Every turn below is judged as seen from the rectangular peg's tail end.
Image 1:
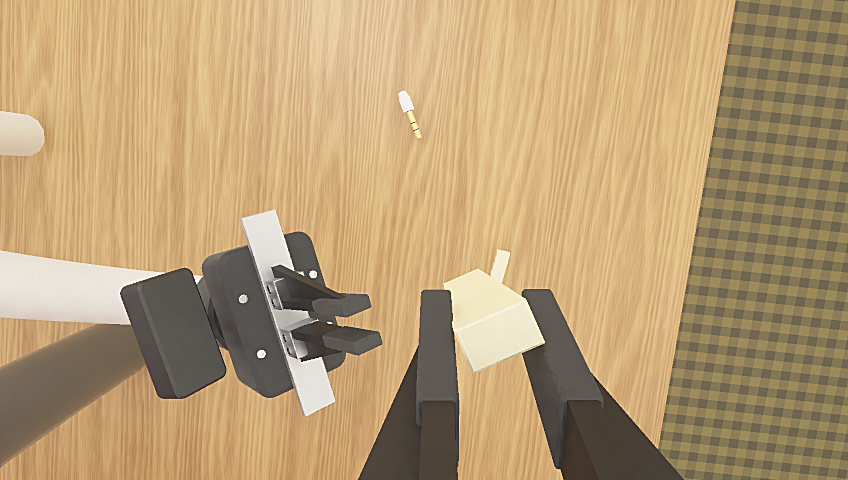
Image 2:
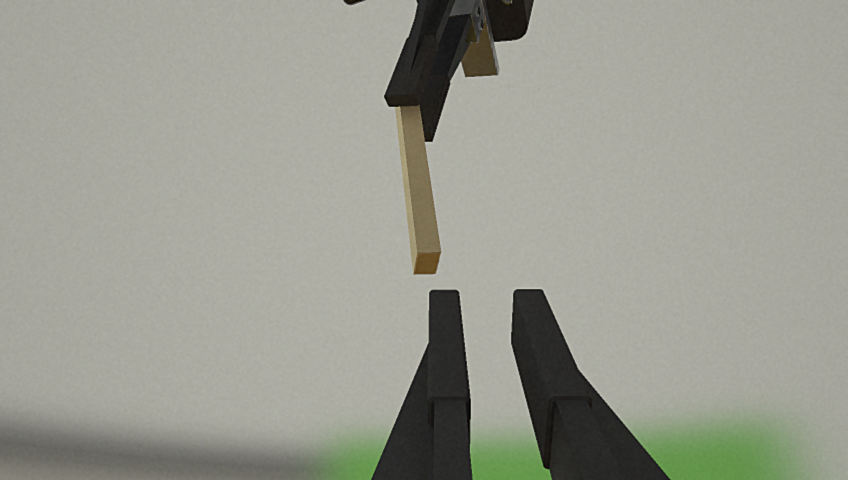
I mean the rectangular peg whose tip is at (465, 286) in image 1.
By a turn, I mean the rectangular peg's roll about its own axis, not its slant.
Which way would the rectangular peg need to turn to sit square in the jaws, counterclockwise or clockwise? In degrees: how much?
clockwise, 23°
